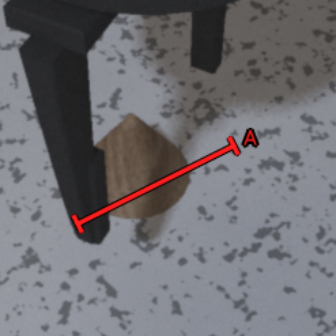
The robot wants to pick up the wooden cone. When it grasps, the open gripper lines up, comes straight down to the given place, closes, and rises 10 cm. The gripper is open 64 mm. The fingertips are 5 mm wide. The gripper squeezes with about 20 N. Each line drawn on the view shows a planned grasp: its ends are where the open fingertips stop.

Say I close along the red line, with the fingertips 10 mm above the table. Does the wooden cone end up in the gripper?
No.
